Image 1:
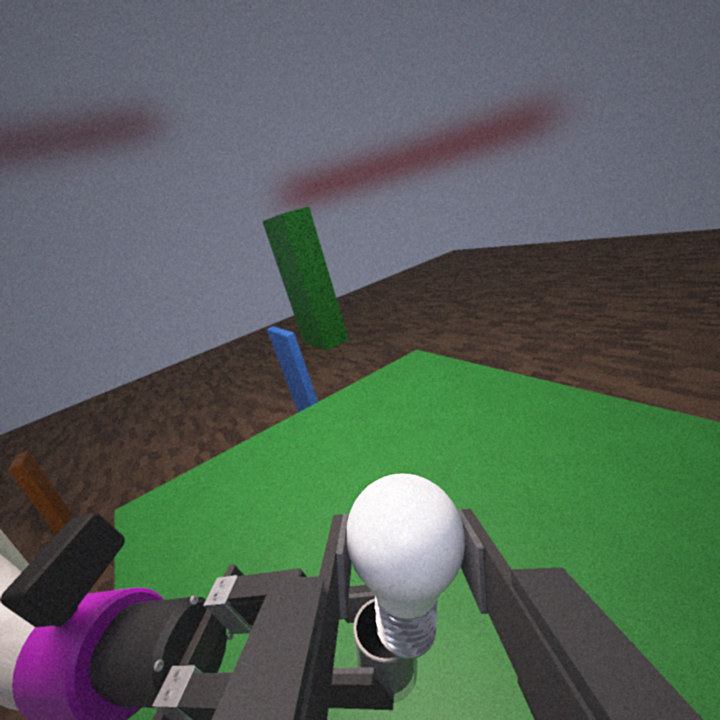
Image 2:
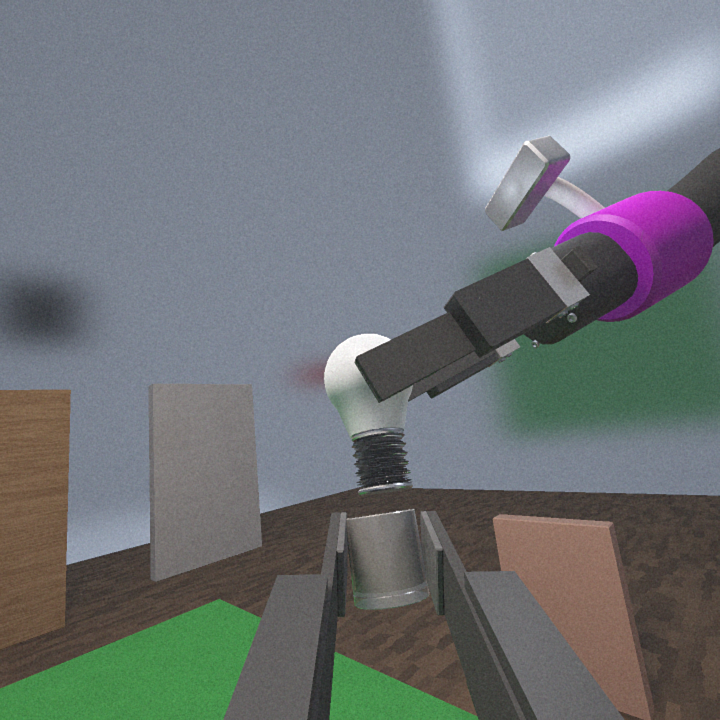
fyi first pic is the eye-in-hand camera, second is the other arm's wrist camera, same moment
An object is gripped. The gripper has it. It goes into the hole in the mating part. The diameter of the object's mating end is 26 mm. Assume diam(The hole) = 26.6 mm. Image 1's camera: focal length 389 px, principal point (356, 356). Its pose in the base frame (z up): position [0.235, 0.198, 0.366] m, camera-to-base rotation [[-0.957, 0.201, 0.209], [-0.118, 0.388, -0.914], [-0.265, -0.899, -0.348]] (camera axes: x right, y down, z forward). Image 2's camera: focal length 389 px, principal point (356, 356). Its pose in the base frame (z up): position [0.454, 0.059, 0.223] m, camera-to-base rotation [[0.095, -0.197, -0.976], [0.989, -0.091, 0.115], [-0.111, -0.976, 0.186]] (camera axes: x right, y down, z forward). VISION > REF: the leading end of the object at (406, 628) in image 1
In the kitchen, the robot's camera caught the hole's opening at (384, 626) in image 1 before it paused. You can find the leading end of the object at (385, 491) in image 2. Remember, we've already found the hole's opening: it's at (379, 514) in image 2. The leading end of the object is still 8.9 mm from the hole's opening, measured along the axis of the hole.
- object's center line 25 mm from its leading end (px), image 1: (405, 588)
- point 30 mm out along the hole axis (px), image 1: (382, 580)
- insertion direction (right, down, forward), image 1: [0.07, 0.92, 0.38]
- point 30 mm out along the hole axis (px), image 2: (368, 441)
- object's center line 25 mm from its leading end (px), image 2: (377, 436)
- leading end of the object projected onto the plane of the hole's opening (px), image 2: (389, 512)
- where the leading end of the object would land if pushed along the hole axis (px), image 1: (407, 641)

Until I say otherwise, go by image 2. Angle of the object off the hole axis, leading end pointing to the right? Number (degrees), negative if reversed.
0

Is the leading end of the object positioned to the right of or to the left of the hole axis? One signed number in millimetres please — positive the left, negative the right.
-4.1

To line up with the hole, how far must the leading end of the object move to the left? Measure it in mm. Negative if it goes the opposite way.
+4.1

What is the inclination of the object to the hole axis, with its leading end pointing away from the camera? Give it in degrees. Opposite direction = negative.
0

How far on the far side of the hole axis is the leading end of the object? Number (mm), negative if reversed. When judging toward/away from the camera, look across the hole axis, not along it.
+10.8
